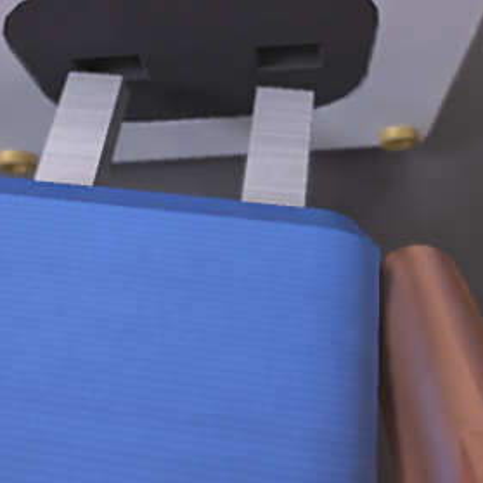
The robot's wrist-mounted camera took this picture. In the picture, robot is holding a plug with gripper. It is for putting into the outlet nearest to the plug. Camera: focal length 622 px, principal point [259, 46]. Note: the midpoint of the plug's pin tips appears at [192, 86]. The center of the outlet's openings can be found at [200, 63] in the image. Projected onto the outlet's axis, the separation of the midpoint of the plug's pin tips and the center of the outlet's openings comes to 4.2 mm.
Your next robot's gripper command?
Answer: Swing the plug's tail end 10° right, pivoting on its leading end. Move the plug 1 mm right and 2 mm away from the camera. Then guide it straight in.
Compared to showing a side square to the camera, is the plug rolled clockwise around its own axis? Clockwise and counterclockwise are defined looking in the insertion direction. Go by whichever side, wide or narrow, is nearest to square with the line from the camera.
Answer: No
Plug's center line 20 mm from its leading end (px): [156, 261]
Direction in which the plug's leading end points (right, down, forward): [0.12, -0.83, 0.54]
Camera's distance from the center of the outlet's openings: 7.7 cm
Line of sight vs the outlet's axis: 60°
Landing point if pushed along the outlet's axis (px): [192, 56]
